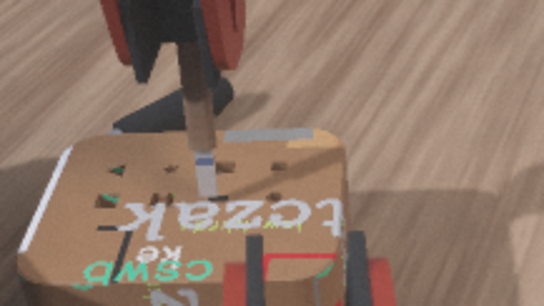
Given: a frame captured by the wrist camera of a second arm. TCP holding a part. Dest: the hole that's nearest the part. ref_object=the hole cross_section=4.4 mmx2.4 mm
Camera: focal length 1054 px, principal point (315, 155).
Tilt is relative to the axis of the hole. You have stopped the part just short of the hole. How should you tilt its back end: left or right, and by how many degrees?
Left, 2°
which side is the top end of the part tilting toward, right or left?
right
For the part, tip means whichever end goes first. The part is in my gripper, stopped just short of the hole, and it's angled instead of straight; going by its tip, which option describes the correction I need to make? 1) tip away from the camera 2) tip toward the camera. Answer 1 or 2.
1
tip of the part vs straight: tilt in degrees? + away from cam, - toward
-15°
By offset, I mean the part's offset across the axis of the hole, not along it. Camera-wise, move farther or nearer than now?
Farther
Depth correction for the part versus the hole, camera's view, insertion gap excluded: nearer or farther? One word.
farther
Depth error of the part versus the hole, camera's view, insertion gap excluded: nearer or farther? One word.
nearer
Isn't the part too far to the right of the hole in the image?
No
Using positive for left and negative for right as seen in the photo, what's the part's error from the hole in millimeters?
+2 mm
